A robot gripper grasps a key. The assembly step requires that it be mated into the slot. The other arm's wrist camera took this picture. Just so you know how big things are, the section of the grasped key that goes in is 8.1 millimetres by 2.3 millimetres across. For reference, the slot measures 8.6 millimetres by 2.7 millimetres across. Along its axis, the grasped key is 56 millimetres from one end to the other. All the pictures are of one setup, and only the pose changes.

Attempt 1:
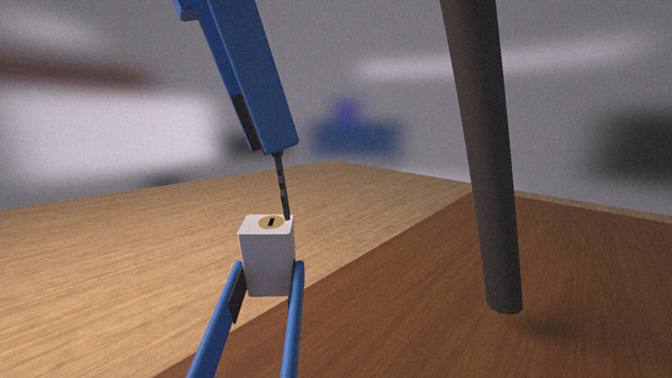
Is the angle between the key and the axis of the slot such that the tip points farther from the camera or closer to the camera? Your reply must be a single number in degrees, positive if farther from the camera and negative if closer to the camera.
-21
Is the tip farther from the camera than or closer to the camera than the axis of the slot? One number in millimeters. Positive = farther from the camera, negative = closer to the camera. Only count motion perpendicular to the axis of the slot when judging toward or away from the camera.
-6.8
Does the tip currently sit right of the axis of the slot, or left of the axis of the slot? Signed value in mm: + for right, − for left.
8.6
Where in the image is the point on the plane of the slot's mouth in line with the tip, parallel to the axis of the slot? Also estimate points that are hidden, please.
(288, 226)
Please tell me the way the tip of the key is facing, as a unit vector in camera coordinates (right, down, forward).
[0.14, 0.98, 0.12]

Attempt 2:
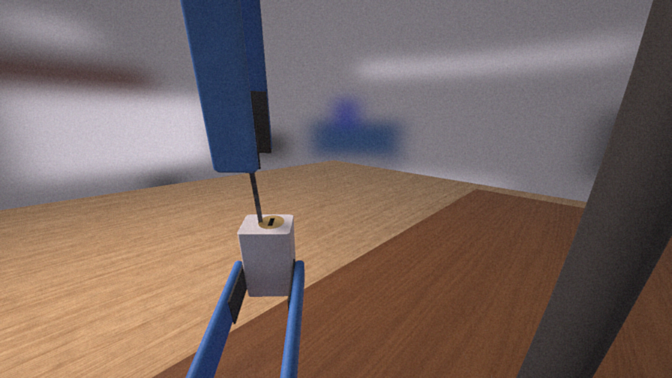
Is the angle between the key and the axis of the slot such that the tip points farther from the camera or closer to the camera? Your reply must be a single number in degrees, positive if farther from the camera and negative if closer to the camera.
10
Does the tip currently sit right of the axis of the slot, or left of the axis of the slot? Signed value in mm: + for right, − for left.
-5.5
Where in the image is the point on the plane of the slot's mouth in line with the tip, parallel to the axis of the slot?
(260, 221)
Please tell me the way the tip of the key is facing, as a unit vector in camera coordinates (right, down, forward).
[-0.04, 0.81, 0.59]

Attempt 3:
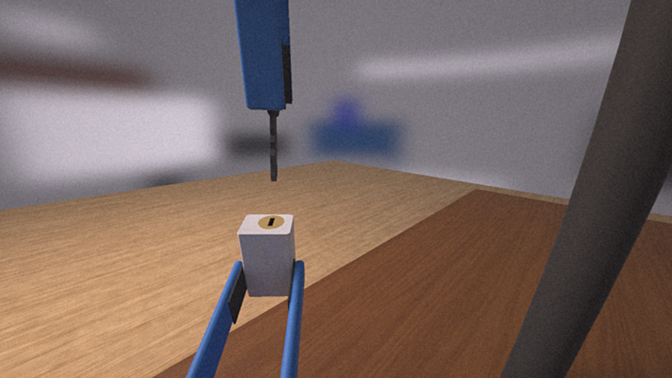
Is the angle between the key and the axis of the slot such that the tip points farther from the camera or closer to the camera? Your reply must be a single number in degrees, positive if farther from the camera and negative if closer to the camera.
-19
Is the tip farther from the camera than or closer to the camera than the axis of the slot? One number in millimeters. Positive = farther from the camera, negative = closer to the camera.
3.1
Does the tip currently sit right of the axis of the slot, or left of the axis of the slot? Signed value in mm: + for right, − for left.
3.2
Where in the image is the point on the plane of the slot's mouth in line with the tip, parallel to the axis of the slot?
(277, 218)
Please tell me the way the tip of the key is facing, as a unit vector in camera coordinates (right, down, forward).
[-0.02, 0.99, 0.12]
